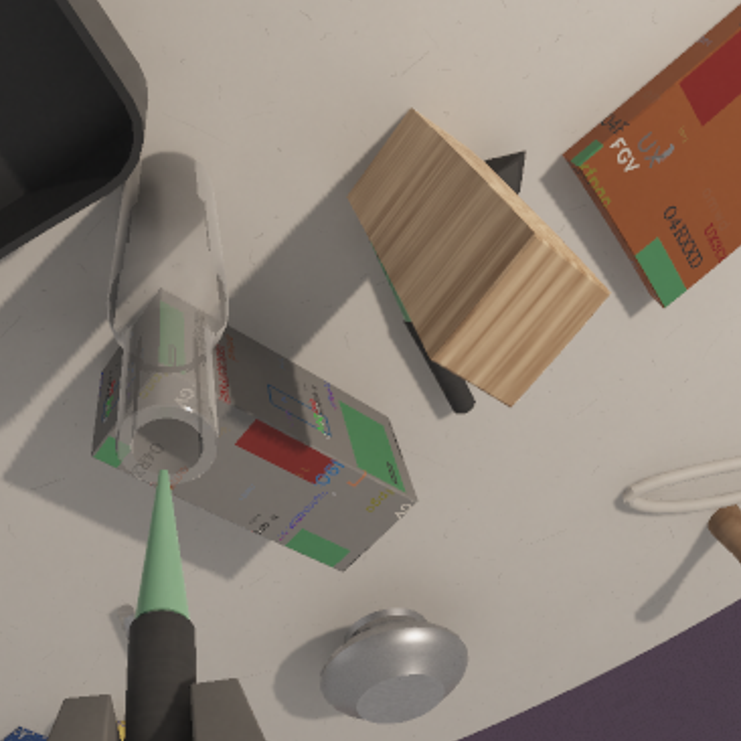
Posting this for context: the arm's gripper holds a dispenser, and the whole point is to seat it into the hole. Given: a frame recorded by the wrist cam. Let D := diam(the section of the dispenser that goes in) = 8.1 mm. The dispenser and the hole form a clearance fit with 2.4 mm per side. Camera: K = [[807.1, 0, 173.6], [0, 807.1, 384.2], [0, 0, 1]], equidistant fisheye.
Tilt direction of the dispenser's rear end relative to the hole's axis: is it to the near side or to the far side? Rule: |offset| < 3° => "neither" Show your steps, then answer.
If it were straight, the dispenser would be seen about 40° from end-on
It's seen about 40° from end-on
Its rear end leans 40 - 40 = 0°
So: neither
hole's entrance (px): (167, 447)
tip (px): (163, 472)
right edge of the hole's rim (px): (203, 447)
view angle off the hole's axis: 39°
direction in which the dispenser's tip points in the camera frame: [0.00, -0.56, 0.83]
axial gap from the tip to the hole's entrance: 6.9 mm
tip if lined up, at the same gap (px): (167, 472)
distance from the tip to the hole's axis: 0.6 mm
